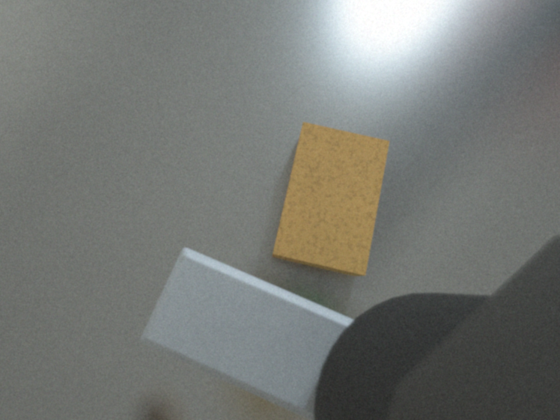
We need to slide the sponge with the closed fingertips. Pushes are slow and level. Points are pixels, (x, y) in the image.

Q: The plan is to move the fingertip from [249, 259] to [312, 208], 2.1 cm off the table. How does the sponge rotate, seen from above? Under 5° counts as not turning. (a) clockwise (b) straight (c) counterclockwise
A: c
